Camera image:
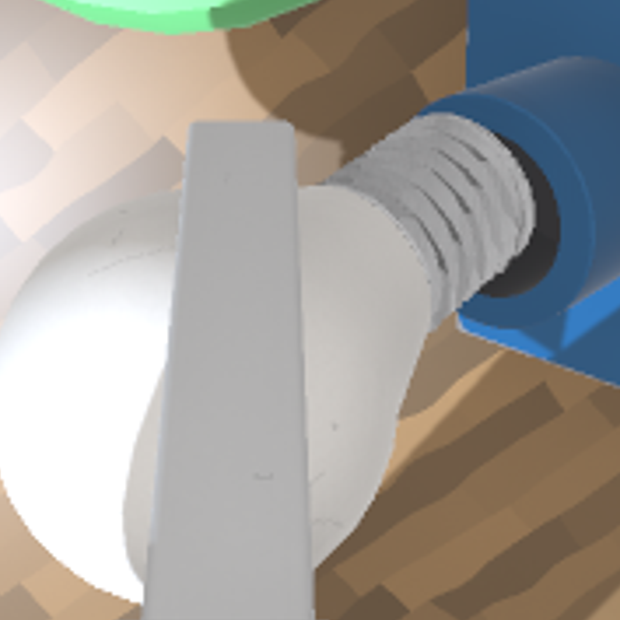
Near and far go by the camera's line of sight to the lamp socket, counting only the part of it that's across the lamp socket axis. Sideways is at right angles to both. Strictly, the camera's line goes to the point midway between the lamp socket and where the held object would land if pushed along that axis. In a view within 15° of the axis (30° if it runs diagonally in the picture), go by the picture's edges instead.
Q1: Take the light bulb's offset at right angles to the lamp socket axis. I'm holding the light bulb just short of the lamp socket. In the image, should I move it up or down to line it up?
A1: down
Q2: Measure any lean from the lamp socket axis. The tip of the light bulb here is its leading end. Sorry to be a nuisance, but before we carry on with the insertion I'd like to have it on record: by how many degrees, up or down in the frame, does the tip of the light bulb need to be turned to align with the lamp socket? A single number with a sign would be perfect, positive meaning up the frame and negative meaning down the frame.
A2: -9°
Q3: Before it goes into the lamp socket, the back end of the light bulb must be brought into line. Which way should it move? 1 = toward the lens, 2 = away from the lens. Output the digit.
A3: 1
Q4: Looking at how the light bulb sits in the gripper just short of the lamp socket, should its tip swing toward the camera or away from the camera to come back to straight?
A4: Its tip should swing 7° away from the camera.
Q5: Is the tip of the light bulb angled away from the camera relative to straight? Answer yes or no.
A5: no
